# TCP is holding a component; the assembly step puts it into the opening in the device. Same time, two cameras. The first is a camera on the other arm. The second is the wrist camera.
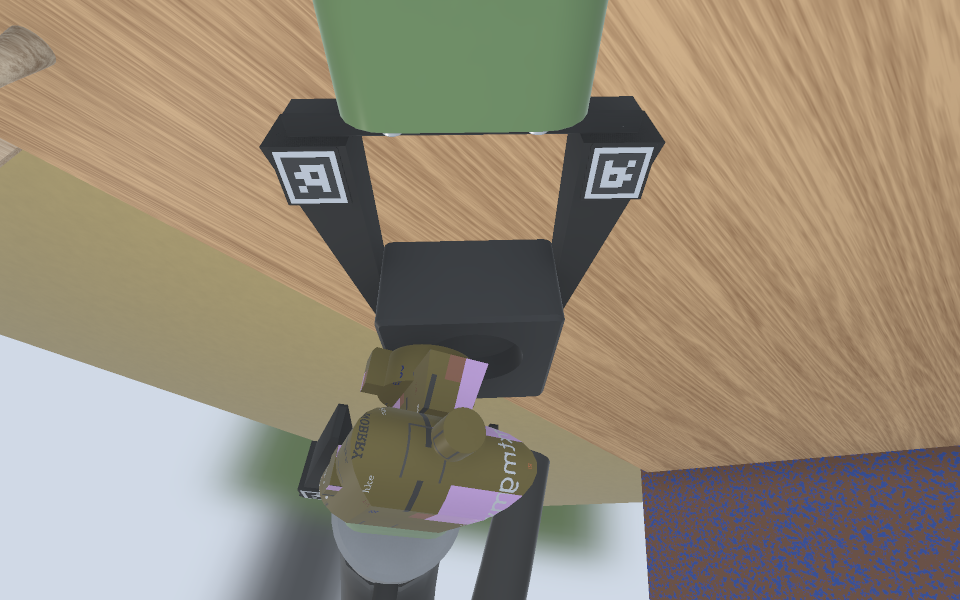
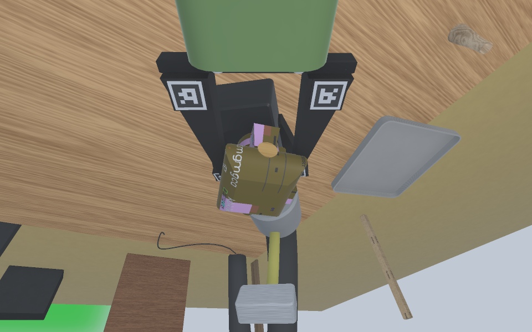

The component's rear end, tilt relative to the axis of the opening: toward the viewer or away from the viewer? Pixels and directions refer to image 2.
toward
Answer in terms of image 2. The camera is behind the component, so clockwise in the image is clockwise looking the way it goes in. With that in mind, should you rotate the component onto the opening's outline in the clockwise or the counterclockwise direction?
Rotate it in the counterclockwise direction.
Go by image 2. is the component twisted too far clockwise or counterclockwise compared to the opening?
clockwise
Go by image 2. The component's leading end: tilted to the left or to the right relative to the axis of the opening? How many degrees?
left, 5°
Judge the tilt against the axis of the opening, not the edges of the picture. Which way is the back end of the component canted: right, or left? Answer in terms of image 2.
It's canted right.
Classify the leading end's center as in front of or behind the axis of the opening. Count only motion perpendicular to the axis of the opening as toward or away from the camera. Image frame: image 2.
in front
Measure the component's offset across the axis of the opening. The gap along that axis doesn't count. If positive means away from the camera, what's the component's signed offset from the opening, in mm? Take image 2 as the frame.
-5.0 mm
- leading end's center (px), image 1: (431, 365)
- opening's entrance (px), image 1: (474, 359)
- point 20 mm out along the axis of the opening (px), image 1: (475, 415)
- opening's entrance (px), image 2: (239, 146)
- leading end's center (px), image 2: (257, 147)
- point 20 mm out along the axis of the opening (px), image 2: (235, 165)
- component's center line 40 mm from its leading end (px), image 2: (257, 189)
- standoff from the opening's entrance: 1.9 mm
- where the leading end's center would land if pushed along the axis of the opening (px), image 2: (258, 145)
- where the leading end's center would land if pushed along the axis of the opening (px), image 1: (431, 360)
